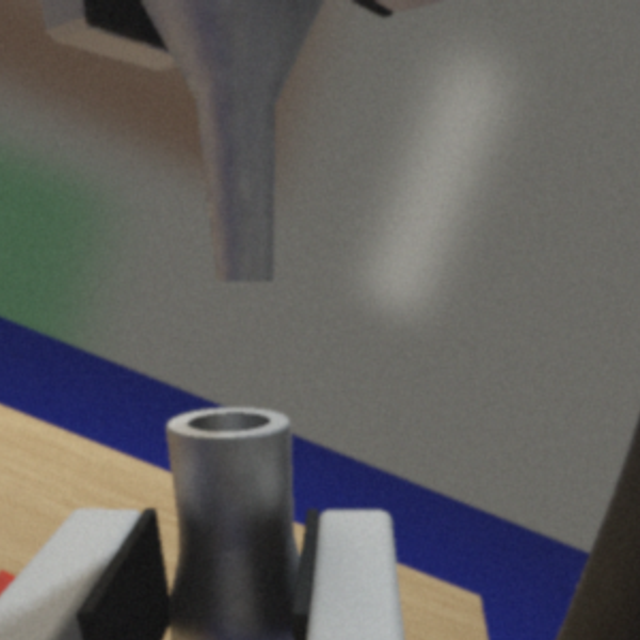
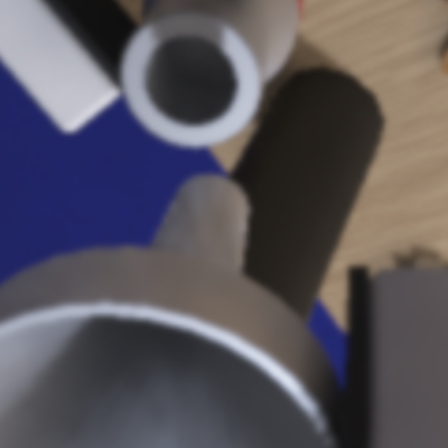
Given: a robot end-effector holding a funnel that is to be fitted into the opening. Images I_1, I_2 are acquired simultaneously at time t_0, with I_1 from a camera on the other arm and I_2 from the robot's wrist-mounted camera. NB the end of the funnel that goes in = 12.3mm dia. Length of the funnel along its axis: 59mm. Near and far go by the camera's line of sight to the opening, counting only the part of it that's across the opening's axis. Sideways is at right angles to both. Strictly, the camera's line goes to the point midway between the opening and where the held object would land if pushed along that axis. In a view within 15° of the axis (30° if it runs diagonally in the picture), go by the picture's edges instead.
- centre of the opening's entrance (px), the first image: [229, 421]
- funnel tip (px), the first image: [245, 280]
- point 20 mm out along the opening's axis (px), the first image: [220, 297]
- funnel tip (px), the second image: [211, 208]
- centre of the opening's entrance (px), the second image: [190, 81]
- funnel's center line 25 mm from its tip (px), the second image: [184, 300]
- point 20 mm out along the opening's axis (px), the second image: [169, 129]
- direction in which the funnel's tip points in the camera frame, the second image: [-0.01, -0.49, 0.87]
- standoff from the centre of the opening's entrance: 22 mm
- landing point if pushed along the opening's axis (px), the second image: [229, 148]
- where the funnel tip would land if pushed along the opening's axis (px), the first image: [252, 406]
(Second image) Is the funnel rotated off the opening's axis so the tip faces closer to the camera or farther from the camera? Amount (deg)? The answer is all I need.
0 degrees
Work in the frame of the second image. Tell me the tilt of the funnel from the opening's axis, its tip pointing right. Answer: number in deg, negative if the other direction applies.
0
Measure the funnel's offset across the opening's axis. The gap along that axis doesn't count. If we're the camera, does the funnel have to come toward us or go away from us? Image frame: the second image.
toward us
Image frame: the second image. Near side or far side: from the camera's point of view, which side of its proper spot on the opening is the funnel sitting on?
Far side
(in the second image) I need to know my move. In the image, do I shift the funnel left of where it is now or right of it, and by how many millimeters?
Left of it, 9 mm
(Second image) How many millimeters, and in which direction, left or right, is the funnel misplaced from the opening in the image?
9 mm, right
